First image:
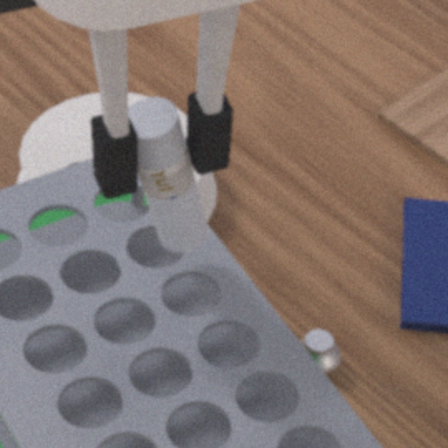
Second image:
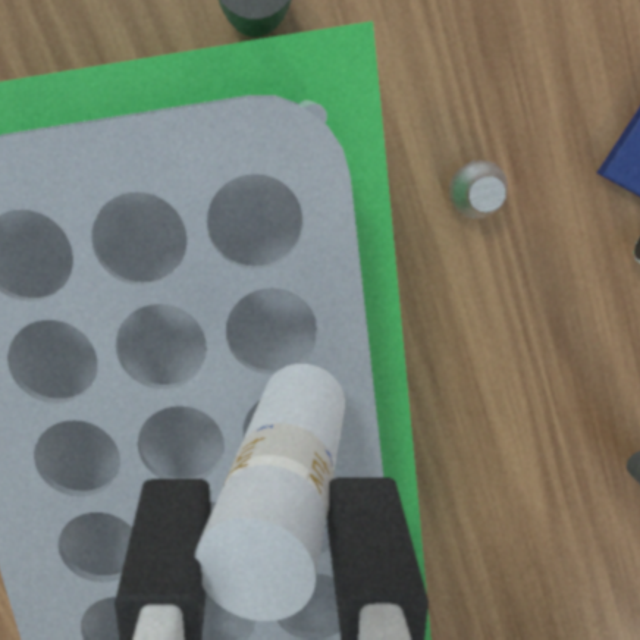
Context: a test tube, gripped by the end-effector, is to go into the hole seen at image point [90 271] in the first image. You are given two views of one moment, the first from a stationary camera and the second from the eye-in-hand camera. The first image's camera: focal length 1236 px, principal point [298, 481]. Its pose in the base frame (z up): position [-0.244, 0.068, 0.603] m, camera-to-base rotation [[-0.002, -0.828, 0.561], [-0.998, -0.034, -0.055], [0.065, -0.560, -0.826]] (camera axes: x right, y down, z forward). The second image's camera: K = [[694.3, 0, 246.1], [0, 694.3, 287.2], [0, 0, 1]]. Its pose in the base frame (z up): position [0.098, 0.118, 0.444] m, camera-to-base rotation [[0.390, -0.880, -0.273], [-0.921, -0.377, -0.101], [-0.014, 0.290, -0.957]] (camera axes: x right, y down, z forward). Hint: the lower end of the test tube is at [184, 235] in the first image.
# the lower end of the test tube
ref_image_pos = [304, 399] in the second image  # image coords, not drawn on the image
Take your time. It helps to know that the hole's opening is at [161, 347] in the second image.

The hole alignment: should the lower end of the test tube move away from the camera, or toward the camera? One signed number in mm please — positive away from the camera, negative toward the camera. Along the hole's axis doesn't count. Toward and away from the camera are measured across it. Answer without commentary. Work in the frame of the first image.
-2.7

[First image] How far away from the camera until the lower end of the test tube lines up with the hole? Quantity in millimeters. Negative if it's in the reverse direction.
-2.7

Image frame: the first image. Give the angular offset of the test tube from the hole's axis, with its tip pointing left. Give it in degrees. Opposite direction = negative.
-11

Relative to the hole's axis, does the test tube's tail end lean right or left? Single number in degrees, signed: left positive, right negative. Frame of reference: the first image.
11

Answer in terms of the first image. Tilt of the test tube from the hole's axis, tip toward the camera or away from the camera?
away

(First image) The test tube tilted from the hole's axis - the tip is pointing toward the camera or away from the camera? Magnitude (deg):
away, 4 deg
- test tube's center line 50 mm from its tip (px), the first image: [150, 120]
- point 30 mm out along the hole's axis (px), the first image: [83, 202]
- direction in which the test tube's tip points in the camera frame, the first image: [0.11, 0.48, 0.87]
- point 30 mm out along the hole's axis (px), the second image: [138, 411]
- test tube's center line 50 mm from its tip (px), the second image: [255, 565]
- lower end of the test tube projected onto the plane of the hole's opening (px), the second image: [301, 374]
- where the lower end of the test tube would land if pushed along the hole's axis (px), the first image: [184, 261]

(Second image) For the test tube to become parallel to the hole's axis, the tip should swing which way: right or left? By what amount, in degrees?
left, 11 deg

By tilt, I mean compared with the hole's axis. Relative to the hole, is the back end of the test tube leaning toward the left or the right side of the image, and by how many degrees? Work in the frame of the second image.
Toward the left side, 11 degrees
